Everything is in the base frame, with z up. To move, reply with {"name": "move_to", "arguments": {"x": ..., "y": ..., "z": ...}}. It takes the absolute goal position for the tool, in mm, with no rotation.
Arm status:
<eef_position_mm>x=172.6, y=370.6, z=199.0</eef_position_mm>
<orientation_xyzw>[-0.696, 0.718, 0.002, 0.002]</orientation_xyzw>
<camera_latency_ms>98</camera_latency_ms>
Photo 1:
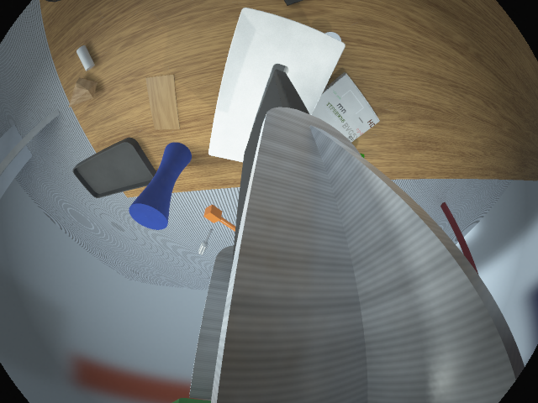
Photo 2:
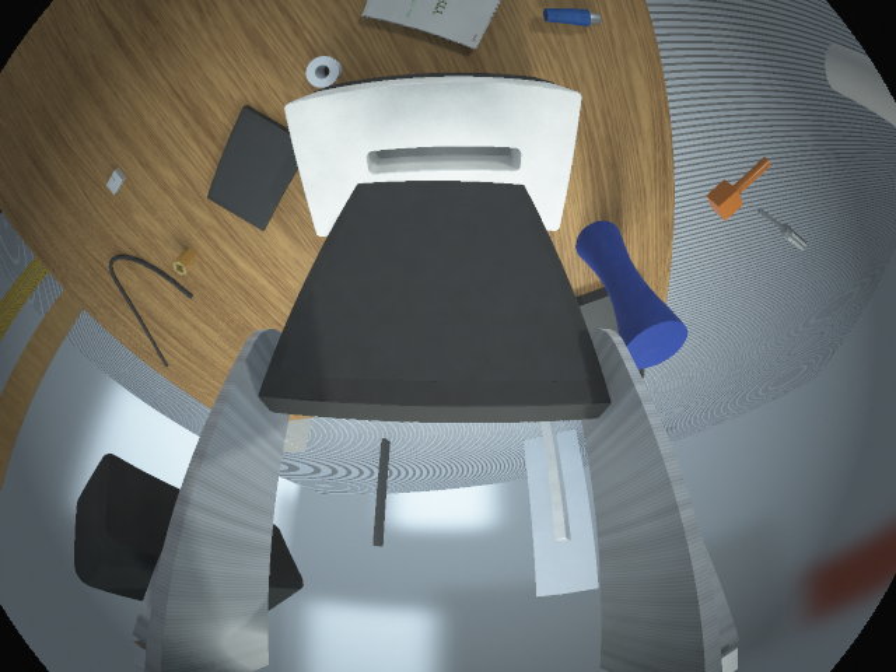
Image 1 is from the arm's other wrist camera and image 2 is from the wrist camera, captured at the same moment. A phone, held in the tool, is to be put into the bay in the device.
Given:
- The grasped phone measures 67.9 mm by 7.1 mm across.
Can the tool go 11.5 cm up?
{"name": "move_to", "arguments": {"x": 172.6, "y": 370.6, "z": 314.0}}
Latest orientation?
[-0.696, 0.718, 0.002, 0.002]
